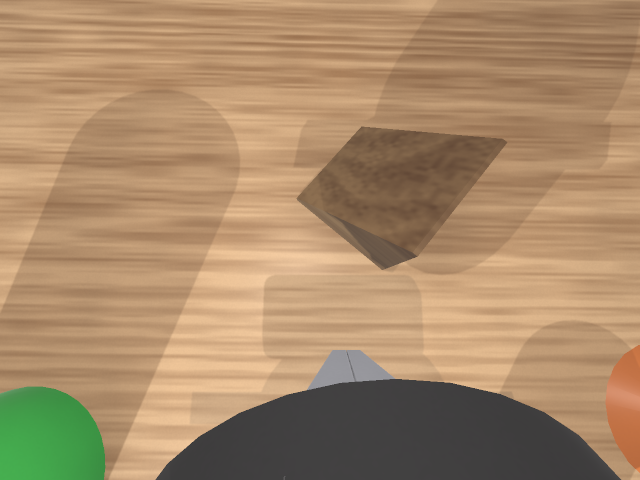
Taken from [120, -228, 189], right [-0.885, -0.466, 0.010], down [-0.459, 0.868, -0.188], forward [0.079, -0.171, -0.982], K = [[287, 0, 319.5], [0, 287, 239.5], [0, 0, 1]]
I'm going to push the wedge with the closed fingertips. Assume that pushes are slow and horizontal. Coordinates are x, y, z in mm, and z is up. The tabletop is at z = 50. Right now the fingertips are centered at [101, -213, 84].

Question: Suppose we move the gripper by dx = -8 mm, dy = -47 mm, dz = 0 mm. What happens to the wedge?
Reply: It slides, and turns counterclockwise by about 10° (seen from above).
